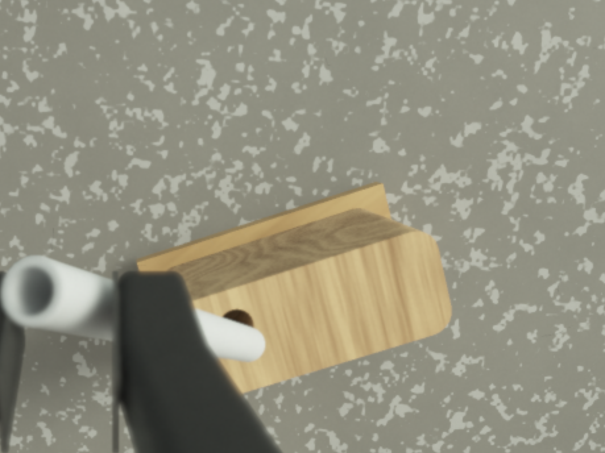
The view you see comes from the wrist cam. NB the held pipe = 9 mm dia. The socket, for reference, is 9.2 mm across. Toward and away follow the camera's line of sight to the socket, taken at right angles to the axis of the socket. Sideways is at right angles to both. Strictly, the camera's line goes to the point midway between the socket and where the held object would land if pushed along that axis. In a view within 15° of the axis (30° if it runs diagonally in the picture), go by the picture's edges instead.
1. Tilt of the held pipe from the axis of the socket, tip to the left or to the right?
Right
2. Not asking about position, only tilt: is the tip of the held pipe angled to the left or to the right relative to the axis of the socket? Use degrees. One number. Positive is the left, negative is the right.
-10
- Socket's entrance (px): (236, 325)
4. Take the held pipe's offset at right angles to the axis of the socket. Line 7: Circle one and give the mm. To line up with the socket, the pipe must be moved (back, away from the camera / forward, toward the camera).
Forward, toward the camera, 4 mm
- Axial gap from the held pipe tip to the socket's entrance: 6 mm
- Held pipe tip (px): (247, 344)
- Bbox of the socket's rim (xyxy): [219, 309, 253, 342]
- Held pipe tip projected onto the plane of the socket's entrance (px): (244, 338)
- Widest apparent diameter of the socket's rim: 35 px
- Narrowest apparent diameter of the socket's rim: 33 px
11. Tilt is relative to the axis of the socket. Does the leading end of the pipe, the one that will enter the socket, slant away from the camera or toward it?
away
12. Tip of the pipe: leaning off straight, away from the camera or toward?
Away
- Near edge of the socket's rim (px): (228, 311)
